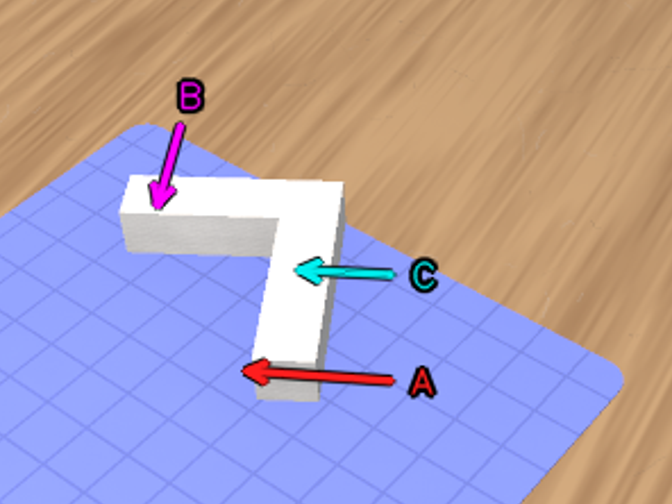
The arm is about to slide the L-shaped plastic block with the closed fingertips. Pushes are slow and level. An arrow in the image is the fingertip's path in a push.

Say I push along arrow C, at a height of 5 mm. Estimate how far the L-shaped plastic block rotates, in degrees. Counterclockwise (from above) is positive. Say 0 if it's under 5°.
0
